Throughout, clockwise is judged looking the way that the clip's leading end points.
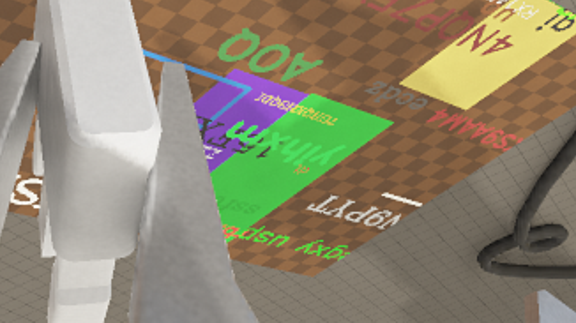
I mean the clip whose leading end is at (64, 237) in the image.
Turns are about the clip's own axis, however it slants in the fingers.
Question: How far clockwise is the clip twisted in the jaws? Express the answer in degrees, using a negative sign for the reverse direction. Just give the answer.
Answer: -17
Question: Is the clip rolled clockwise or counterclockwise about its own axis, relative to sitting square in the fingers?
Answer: counterclockwise
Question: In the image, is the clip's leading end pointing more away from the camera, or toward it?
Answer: away
